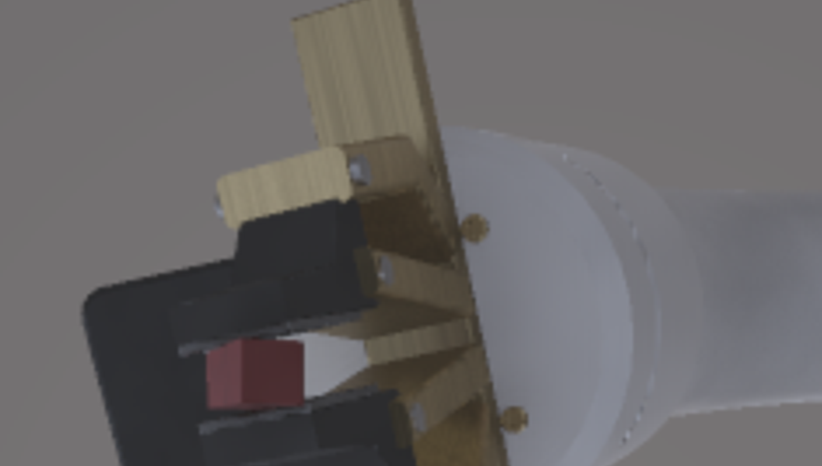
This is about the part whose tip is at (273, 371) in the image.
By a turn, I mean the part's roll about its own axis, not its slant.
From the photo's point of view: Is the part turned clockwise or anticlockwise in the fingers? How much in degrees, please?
clockwise, 13.6°
